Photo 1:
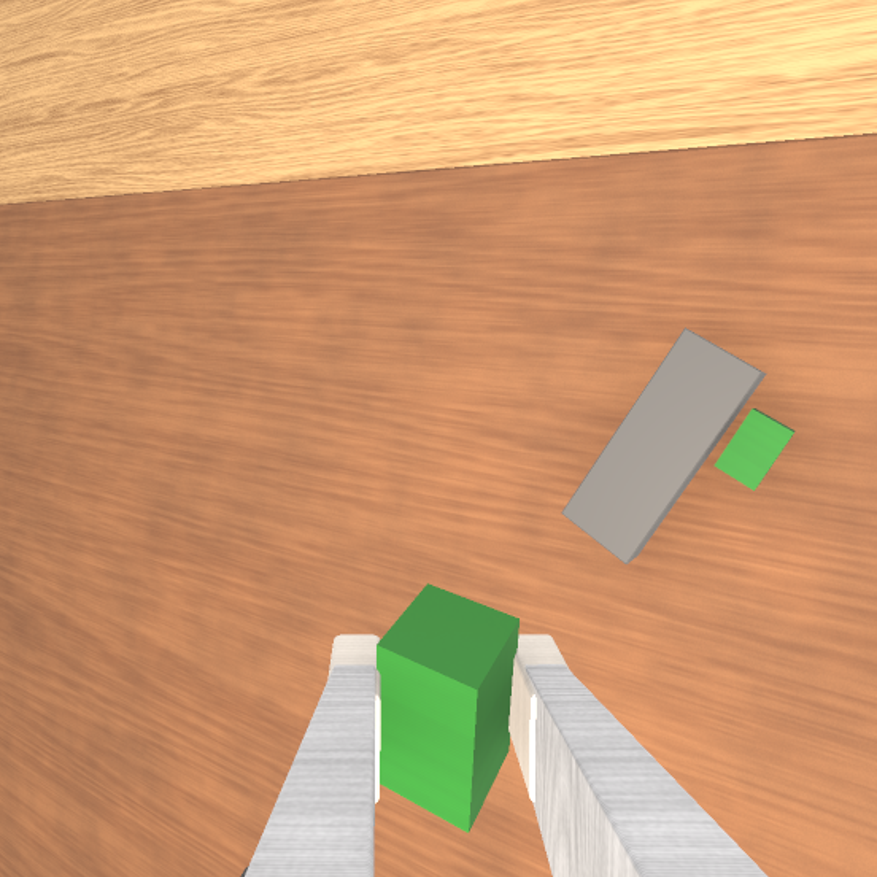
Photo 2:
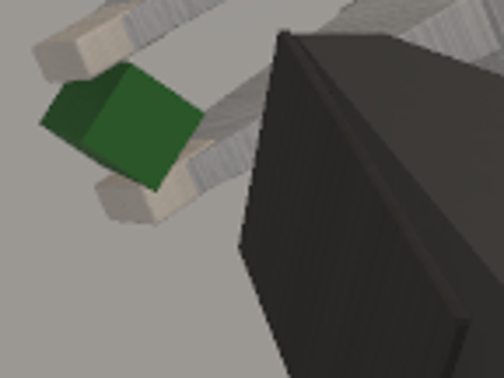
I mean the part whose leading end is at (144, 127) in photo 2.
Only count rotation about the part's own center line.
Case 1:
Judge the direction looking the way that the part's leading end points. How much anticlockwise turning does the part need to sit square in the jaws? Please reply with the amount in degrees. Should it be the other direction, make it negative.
31
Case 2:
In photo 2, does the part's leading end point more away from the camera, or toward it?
toward
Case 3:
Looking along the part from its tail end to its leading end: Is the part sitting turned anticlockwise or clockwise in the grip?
clockwise
